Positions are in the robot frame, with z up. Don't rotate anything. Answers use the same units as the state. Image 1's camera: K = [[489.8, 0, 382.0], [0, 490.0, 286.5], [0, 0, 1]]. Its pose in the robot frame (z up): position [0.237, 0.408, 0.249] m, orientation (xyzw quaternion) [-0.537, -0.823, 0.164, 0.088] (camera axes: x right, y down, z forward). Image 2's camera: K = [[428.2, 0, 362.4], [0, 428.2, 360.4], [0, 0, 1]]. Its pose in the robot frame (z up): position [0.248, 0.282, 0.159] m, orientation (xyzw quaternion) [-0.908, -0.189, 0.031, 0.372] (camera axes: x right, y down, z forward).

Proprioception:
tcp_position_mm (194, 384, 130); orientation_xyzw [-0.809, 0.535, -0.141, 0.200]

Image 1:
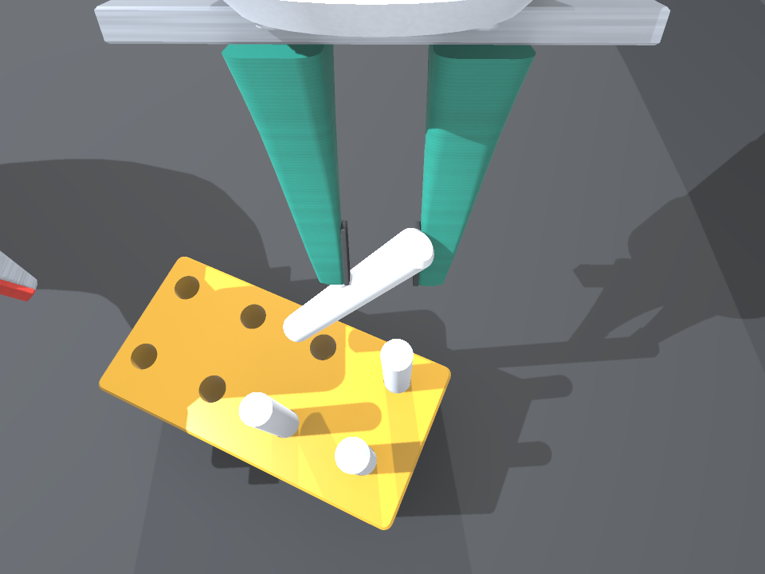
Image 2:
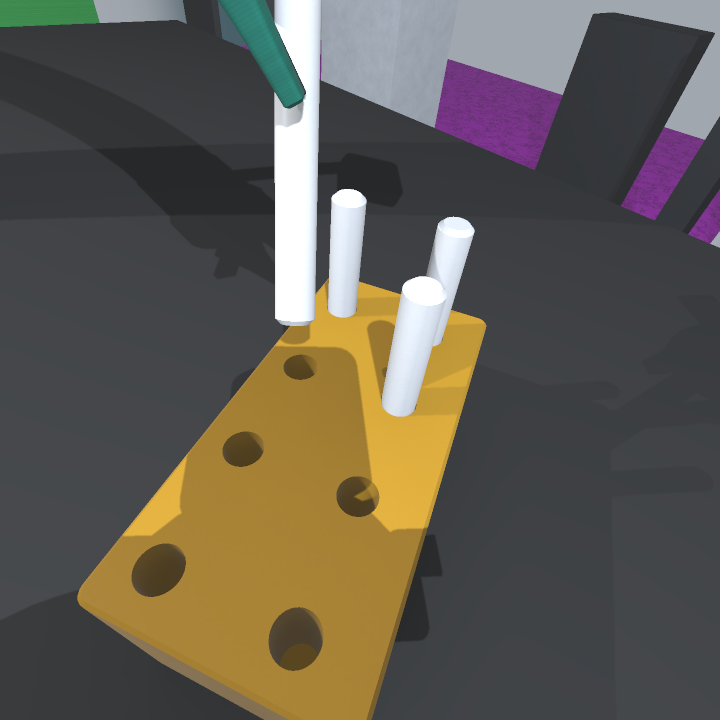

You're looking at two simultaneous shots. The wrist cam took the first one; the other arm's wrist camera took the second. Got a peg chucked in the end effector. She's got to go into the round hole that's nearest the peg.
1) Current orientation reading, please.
[-0.809, 0.535, -0.141, 0.200]
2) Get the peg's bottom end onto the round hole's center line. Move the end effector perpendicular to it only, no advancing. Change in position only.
(-2, 6, 0)
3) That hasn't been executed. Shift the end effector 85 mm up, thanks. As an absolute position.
(194, 384, 215)
